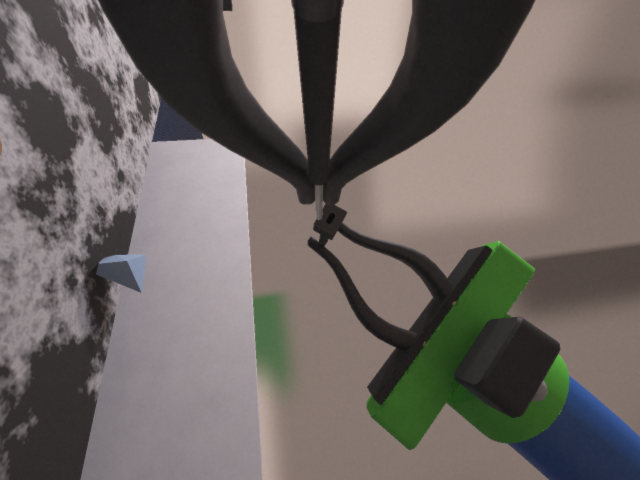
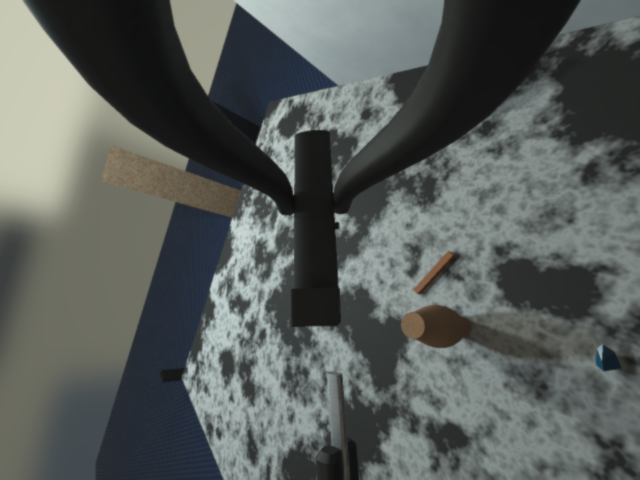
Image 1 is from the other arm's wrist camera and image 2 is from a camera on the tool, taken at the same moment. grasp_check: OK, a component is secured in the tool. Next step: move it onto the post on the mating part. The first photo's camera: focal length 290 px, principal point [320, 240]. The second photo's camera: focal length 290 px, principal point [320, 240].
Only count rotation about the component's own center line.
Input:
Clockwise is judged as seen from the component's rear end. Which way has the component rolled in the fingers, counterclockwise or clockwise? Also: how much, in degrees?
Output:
Clockwise, 10.2°
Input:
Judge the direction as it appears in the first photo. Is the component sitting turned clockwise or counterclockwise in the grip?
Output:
Counterclockwise
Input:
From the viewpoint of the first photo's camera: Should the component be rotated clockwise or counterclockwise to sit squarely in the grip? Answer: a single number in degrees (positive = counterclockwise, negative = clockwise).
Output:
-10.2
